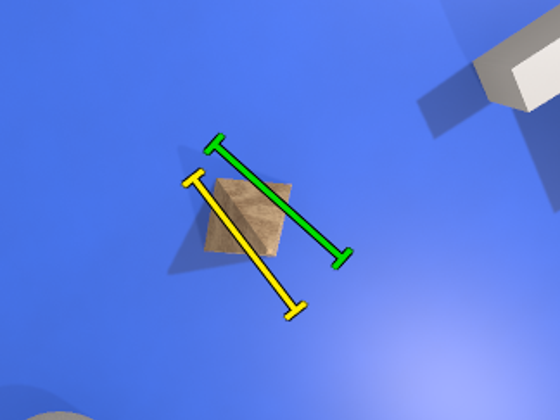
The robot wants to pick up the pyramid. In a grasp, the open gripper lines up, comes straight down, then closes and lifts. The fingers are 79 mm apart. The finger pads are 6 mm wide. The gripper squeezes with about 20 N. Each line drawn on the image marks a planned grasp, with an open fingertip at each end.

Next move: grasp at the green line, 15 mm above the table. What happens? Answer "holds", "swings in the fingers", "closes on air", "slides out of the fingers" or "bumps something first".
slides out of the fingers
